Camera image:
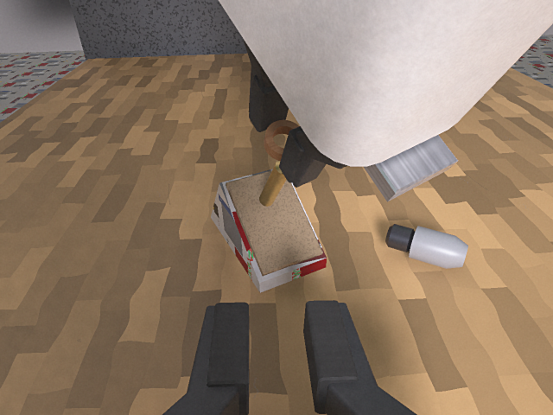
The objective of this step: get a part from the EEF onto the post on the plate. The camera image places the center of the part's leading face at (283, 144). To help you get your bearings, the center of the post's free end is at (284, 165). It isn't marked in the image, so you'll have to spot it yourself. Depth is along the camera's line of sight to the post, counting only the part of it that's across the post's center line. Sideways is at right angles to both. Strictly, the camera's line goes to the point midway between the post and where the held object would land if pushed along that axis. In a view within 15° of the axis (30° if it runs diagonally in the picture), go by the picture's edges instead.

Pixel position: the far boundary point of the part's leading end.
(290, 129)
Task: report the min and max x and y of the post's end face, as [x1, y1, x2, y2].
[279, 160, 290, 170]
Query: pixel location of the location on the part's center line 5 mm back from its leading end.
(285, 138)
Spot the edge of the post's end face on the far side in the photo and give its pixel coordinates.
(286, 160)
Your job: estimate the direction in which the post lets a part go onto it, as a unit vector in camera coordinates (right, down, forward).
[-0.24, 0.40, 0.88]
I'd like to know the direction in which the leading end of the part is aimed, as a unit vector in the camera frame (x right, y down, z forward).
[-0.13, 0.38, 0.92]
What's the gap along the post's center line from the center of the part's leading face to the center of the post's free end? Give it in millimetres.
7 mm
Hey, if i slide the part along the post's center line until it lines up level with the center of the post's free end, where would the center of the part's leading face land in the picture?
(278, 153)
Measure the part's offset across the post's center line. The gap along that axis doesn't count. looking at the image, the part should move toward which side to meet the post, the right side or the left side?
the right side
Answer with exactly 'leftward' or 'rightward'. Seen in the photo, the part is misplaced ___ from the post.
leftward
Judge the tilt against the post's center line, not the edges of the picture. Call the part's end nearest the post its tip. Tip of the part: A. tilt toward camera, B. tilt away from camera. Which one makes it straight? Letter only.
A
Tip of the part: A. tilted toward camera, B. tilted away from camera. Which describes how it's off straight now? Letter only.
B
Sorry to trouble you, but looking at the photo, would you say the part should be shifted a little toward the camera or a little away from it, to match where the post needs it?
toward
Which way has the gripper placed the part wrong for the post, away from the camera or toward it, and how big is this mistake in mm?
Away from the camera, 4 mm.
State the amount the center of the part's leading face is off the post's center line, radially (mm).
6
